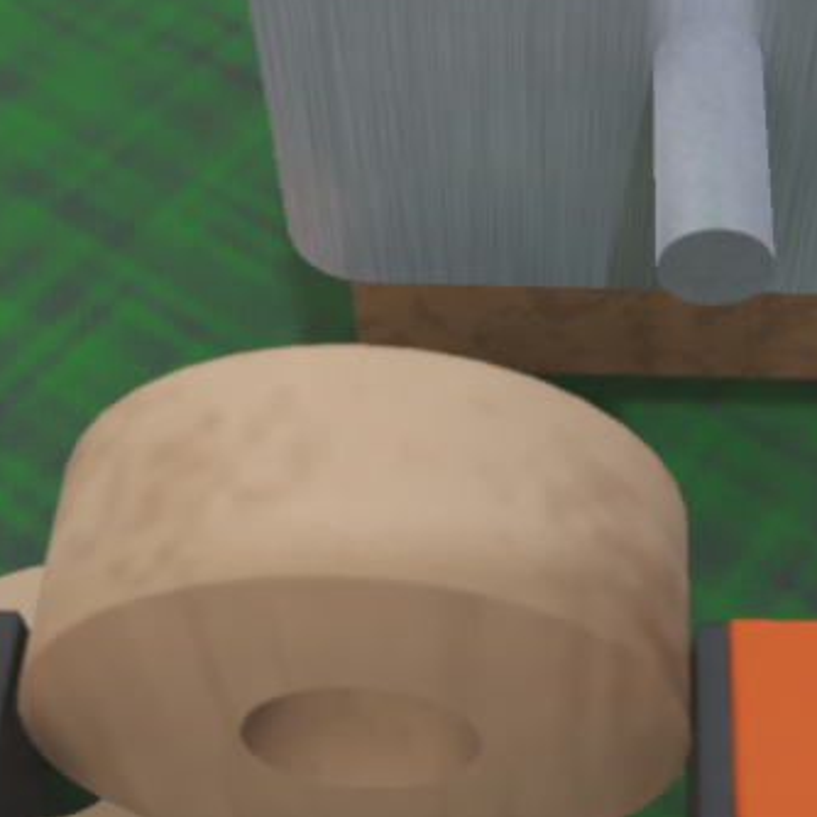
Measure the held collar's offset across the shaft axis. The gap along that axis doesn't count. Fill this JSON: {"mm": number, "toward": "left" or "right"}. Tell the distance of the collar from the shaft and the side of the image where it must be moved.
{"mm": 21.3, "toward": "right"}
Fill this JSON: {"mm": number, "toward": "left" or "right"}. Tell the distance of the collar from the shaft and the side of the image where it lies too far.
{"mm": 21.3, "toward": "left"}
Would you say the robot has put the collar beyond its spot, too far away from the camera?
Yes
